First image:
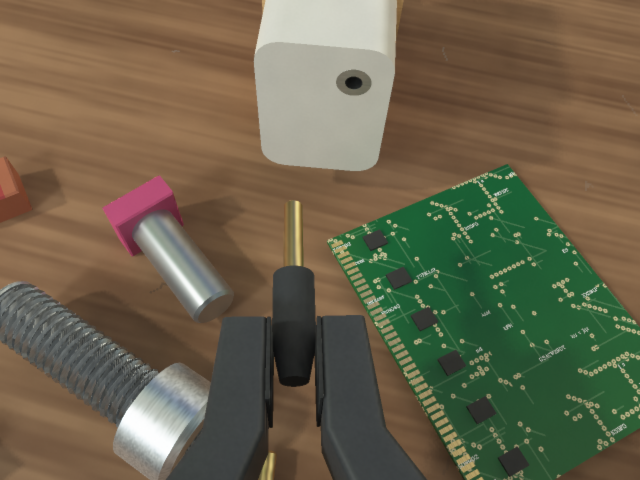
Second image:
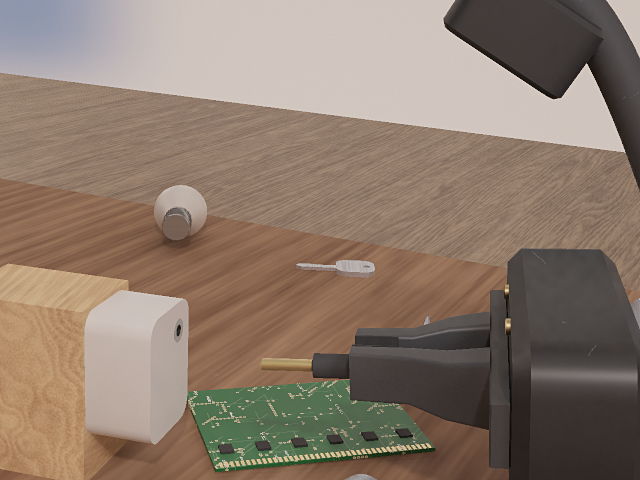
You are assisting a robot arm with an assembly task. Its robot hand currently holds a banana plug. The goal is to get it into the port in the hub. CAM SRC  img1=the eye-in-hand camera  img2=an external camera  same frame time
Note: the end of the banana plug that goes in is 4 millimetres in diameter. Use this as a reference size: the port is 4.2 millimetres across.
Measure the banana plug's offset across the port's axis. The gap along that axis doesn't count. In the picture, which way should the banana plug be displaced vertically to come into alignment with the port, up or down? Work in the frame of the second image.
Up

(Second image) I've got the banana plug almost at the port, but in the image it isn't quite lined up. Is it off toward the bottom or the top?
bottom

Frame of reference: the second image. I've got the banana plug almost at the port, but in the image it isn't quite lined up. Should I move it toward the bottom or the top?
top

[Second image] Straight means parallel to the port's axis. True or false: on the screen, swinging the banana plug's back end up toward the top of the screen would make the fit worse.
True

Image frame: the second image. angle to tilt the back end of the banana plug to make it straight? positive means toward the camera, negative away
+4.3°

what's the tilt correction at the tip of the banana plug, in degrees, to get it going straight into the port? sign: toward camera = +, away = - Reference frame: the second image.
-4.3°

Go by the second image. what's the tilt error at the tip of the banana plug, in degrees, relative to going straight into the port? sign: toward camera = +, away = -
+4.3°

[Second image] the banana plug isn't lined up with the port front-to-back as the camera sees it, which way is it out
forward, toward the camera
